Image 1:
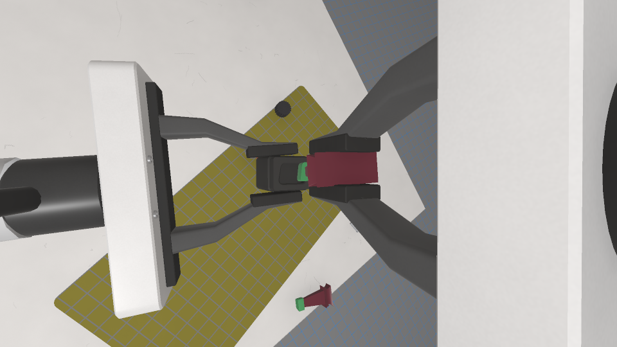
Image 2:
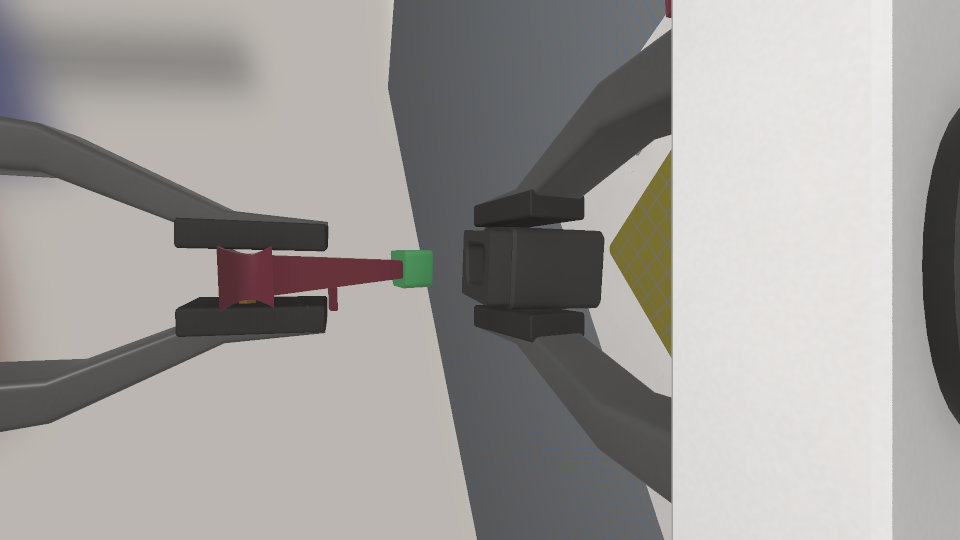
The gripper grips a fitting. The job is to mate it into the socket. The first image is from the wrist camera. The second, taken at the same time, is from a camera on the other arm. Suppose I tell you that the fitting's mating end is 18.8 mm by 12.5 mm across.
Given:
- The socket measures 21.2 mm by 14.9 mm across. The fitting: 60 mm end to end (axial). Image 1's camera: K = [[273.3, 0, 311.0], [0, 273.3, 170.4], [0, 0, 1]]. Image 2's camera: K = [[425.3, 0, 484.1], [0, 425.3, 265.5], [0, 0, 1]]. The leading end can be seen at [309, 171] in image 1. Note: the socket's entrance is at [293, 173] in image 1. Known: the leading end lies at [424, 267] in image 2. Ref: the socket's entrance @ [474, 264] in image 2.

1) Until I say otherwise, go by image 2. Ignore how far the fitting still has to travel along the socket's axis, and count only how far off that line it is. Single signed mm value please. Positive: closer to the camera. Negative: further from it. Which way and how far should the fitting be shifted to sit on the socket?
5
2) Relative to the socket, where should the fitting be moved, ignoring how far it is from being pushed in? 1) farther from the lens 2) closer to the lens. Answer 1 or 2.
2
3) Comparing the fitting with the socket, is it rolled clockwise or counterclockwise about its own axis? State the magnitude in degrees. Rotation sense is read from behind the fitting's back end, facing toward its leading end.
counterclockwise, 3°
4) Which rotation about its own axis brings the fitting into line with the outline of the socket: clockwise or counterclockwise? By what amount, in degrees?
clockwise, 3°
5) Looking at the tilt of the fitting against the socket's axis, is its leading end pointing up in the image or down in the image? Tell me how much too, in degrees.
up, 3°
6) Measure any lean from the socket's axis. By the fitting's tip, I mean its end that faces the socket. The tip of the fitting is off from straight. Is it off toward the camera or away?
away
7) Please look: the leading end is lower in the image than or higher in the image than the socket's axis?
lower
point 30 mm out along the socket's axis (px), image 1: [311, 174]
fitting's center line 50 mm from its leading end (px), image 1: [339, 168]
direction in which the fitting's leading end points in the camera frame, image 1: [-0.32, 0.03, 0.95]
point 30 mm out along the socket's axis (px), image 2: [387, 263]
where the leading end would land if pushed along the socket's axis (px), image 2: [470, 268]
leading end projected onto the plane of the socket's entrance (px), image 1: [299, 171]
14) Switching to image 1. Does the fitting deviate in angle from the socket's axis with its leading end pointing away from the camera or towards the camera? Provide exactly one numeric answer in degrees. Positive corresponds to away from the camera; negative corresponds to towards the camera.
8
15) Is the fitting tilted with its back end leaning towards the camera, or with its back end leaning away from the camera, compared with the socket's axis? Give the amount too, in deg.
towards, 8°
